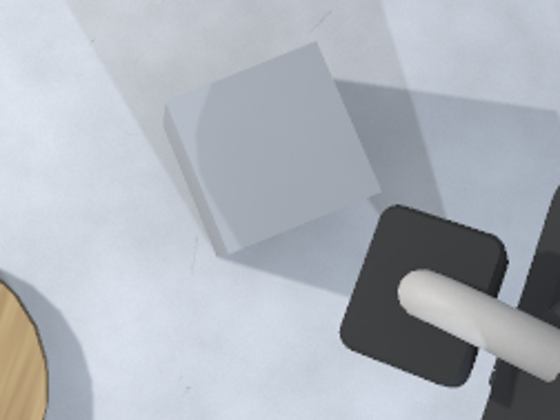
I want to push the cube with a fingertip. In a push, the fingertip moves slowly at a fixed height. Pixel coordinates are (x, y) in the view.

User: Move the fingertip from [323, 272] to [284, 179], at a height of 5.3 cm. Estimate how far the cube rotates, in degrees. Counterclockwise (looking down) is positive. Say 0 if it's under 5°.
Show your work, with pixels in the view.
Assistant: In the view, it goes mostly up.
The center of mass is at [263, 155]. Projected to the push's height, it's at [270, 148].
The push's line passes through the center of mass.
Pushing up, through the center of mass, slides it with almost no turn.
Answer: 0
